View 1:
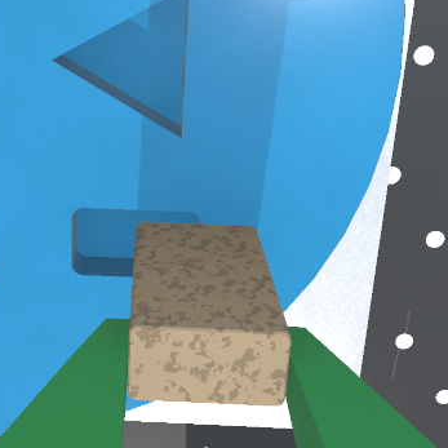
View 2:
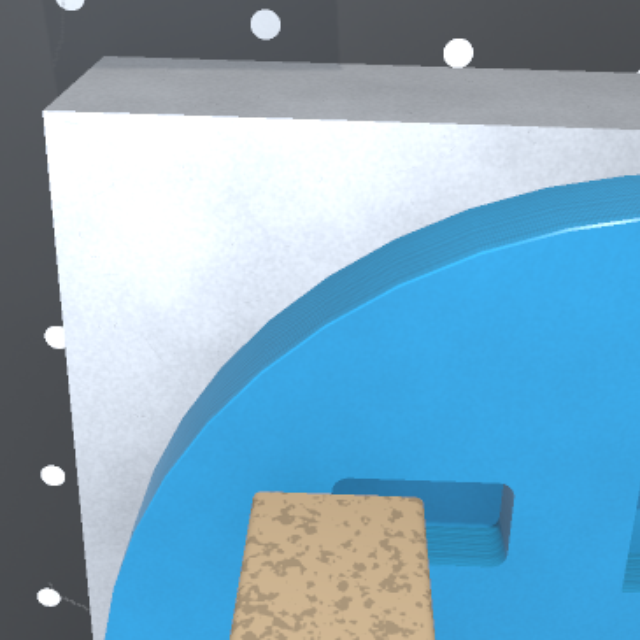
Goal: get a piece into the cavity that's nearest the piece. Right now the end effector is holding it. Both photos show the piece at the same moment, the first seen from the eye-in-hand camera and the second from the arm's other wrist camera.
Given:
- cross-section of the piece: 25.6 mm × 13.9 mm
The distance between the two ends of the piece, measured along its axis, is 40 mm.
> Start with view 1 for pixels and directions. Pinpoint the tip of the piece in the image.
(194, 253)

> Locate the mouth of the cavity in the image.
(135, 244)

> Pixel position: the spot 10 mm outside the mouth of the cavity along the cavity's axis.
(133, 265)

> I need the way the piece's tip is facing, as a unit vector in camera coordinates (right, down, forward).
[0.04, -0.30, 0.95]

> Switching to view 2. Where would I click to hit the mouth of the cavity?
(420, 523)

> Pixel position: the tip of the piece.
(337, 530)

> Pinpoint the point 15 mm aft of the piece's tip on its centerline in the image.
(334, 604)

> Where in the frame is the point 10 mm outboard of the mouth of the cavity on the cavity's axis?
(424, 570)

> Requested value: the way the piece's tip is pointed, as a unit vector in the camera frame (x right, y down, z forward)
[0.02, -0.38, 0.93]

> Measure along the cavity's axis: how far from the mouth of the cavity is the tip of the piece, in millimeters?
2.5 mm

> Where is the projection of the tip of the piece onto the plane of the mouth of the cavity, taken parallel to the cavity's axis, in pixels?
(337, 519)

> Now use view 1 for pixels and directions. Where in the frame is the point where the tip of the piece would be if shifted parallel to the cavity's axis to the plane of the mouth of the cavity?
(194, 247)

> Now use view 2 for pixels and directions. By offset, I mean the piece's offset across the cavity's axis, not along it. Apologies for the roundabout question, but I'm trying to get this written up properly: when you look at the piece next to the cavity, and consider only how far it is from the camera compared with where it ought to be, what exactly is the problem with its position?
It's too close to the camera

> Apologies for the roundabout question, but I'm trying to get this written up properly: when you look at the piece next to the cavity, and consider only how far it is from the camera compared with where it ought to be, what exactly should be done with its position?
Move it farther from the camera
